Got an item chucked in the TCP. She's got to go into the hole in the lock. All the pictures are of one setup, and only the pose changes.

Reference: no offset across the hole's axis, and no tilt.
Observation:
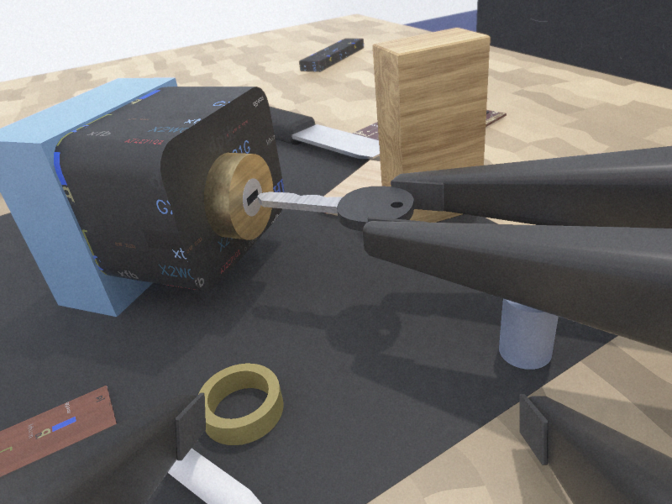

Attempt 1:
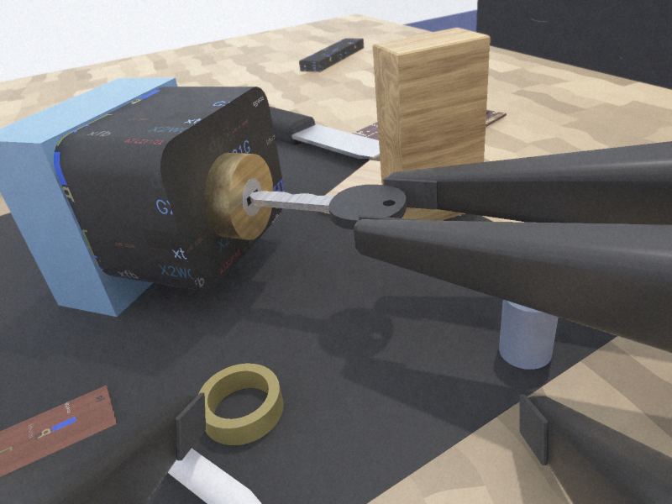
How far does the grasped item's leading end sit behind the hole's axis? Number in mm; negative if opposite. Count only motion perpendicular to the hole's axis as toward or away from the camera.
-2.0
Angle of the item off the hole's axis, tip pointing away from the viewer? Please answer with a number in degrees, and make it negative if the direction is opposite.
0.4
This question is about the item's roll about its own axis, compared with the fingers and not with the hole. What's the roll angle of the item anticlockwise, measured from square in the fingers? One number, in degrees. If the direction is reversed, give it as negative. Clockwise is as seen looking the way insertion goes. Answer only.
0.0
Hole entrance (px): (252,197)
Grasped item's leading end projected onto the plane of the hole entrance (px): (249,196)
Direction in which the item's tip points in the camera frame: [-0.93, -0.11, 0.36]

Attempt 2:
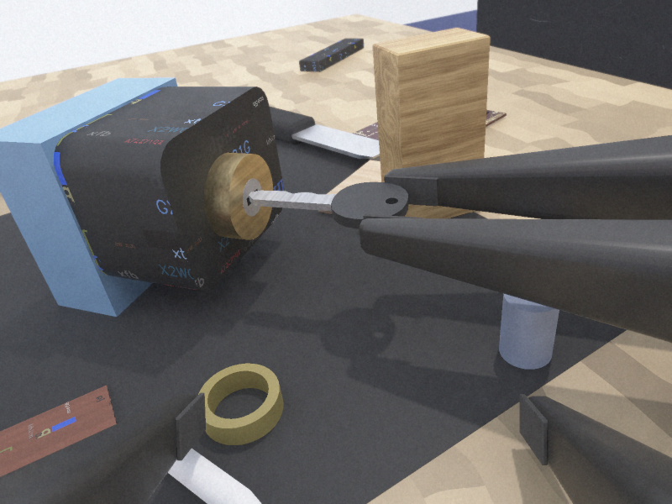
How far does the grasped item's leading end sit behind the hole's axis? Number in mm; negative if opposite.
-4.0
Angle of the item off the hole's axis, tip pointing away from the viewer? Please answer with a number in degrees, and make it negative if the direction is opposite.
-2.3
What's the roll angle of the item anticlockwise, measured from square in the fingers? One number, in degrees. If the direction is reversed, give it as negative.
0.0
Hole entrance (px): (252,197)
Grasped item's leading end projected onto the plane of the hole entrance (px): (246,196)
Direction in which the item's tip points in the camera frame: [-0.94, -0.09, 0.32]

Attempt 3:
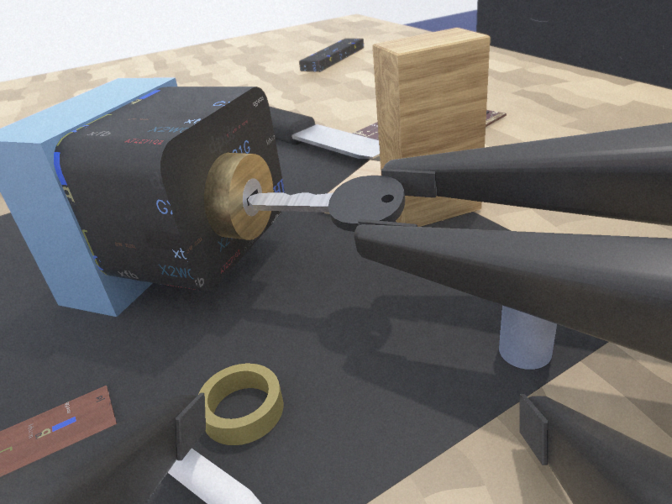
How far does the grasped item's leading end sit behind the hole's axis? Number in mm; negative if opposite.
-2.1
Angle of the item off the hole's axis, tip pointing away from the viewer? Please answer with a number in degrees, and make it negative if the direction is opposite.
-0.5
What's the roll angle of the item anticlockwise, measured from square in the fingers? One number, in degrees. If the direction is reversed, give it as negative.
0.1
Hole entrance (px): (252,197)
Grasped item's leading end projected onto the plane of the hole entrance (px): (249,200)
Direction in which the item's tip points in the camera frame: [-0.93, -0.05, 0.35]

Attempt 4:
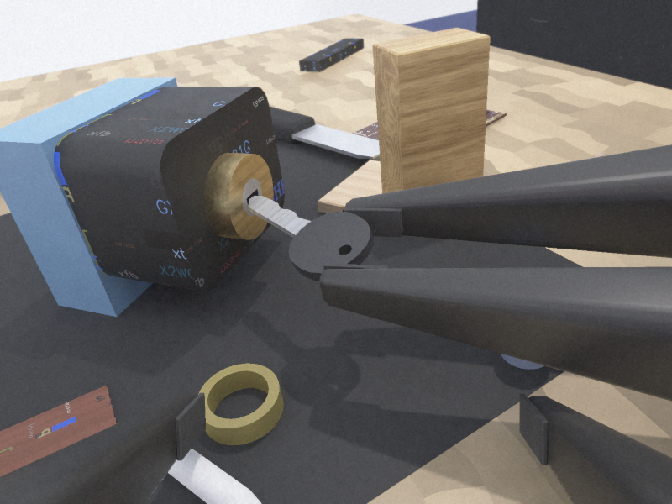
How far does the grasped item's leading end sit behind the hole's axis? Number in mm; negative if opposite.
-2.4
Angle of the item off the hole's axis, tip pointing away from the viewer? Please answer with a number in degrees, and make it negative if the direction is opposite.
25.3
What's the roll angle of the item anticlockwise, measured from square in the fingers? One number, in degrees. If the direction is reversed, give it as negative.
7.7
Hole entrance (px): (252,197)
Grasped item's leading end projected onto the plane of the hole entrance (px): (248,199)
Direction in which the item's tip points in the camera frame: [-0.64, -0.37, 0.67]

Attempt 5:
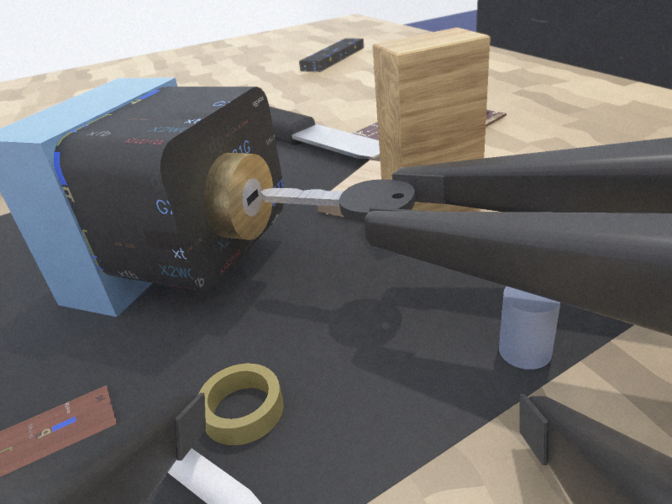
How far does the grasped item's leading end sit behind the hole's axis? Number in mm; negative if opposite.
3.2
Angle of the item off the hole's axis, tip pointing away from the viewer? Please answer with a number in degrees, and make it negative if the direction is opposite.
0.8
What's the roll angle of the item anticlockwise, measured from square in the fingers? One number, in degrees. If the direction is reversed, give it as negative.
0.1
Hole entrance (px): (252,197)
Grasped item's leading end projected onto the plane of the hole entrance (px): (257,193)
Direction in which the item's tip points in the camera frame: [-0.92, -0.09, 0.37]

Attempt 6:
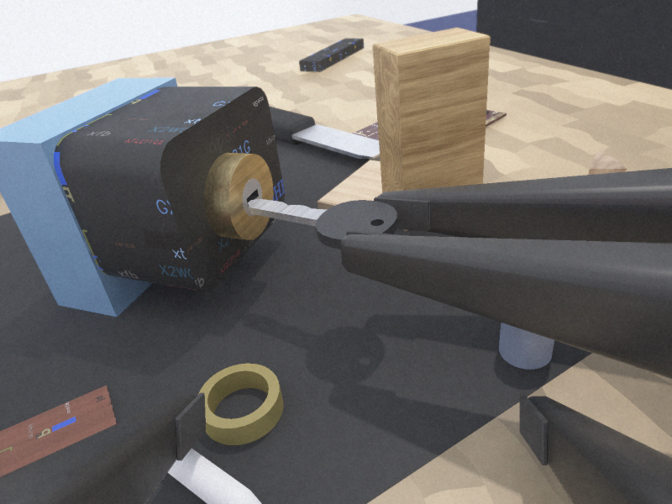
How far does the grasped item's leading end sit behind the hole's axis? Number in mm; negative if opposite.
-3.7
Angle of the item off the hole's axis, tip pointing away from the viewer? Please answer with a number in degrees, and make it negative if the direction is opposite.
10.3
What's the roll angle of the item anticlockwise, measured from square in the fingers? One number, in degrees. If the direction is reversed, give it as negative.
5.8
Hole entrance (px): (252,197)
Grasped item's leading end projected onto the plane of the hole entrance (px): (246,204)
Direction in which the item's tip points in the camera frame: [-0.84, -0.18, 0.51]

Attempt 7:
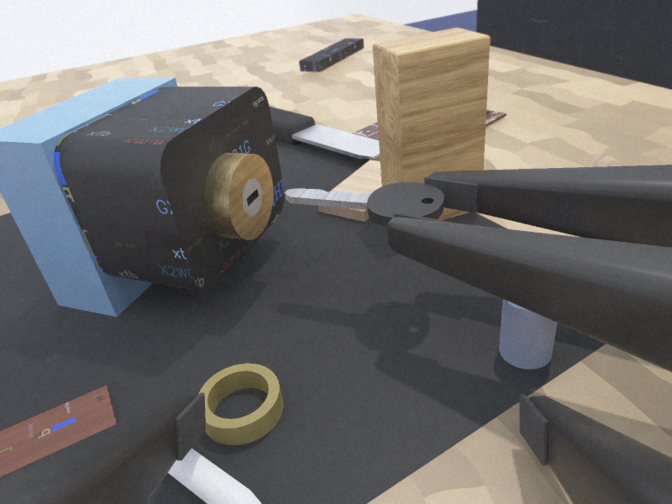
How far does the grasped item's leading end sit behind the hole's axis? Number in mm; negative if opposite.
3.1
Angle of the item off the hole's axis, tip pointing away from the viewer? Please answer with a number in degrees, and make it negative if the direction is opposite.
0.0
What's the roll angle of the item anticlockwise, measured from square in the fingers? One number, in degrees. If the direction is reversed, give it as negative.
0.1
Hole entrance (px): (252,197)
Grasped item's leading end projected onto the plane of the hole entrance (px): (257,192)
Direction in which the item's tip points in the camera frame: [-0.93, -0.11, 0.36]
